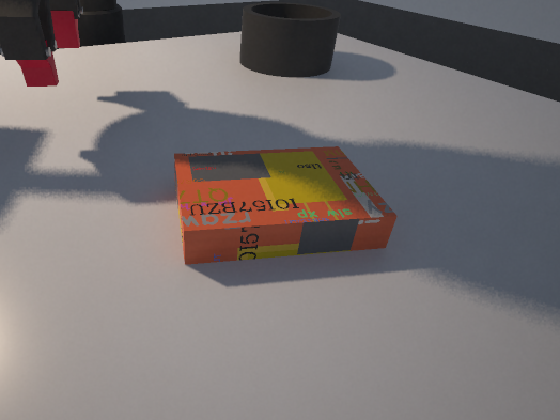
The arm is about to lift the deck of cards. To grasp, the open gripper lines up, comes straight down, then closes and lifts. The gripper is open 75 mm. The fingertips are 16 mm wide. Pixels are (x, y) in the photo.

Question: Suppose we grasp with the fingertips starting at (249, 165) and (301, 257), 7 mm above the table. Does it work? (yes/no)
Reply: yes
